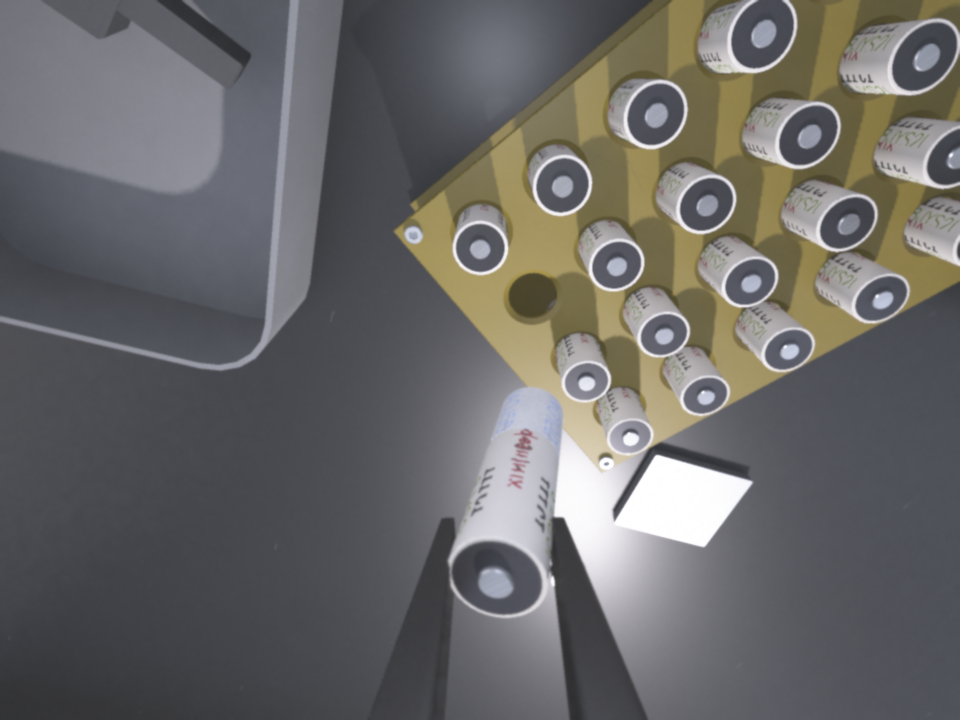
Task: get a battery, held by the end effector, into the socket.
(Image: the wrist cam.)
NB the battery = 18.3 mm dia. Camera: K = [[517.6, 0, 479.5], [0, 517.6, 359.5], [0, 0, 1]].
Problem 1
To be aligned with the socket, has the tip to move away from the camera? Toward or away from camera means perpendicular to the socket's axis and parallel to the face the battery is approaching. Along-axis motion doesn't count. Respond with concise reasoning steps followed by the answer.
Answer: Tip at (532, 415), socket at (532, 297)
Gap along the axis ≈ 63.6 mm
Pushed straight in, it lands at (521, 323)
Its miss has a component of 23.9 px away from the camera
Scale that way ≈ 2.32 px/mm
Offset = 23.9 / 2.32 = 10.3 mm
Final answer: No
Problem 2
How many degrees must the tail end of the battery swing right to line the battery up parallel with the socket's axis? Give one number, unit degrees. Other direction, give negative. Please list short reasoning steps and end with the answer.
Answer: Tip at (532, 415)
50 mm back along its center line: (508, 525)
If it were straight, that would be at (547, 553)
The difference has a component of 34.6 px left
At about 4.85 px/mm, that's 34.6 / 4.85 = 7.1 mm
Its tail end leans asin(7.1 / 50) = 8° that way, so its tip points right
Final answer: 8
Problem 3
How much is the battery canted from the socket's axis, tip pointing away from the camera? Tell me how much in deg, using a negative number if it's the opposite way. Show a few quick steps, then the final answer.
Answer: Tip at (532, 415)
50 mm back along its center line: (508, 525)
If it were straight, that would be at (547, 553)
The difference has a component of 28.0 px toward the camera
At about 3.46 px/mm, that's 28.0 / 3.46 = 8.1 mm
Its tail end leans asin(8.1 / 50) = 9° that way, so its tip points away from the camera
Final answer: 9
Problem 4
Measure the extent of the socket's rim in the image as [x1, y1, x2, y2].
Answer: [508, 274, 557, 320]
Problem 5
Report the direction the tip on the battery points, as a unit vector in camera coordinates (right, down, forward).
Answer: [0.19, -0.35, 0.92]
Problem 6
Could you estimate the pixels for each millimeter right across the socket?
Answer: 2.6
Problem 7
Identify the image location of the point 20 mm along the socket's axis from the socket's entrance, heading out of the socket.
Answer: (536, 319)
